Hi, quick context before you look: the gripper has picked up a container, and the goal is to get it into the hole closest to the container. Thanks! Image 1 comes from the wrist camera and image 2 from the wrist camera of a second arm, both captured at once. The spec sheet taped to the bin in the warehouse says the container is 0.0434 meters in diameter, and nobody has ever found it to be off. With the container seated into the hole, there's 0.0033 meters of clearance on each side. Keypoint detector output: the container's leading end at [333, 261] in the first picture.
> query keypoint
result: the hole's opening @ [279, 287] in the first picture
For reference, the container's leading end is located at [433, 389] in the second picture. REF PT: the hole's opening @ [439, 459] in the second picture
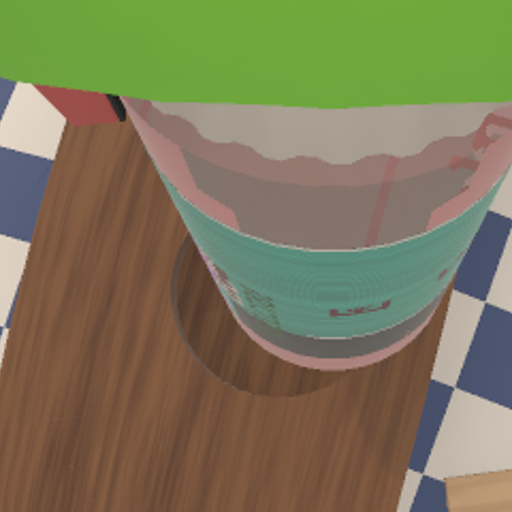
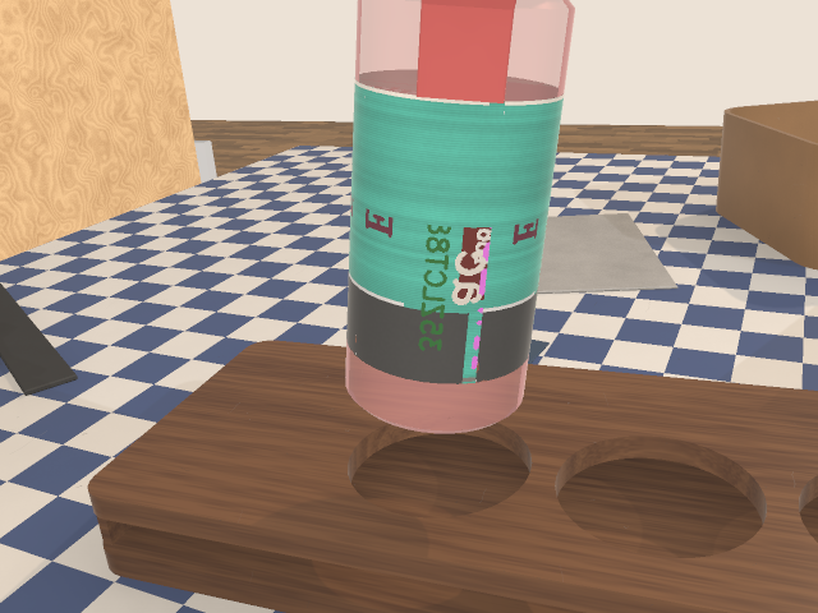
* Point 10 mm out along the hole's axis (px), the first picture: [276, 280]
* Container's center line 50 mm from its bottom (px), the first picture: [333, 151]
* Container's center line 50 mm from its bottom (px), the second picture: [450, 191]
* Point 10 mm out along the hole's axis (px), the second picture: [437, 428]
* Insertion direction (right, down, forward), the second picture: [0.07, 0.92, 0.38]
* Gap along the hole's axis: 28.3 mm
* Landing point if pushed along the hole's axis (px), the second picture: [439, 486]
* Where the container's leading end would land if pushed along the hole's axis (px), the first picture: [332, 283]

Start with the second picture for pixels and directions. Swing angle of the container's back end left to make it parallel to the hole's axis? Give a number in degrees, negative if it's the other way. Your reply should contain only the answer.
7

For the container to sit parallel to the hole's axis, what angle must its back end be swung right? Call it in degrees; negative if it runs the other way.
-7

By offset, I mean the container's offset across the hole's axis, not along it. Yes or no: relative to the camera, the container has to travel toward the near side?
No

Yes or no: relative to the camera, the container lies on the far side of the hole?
No
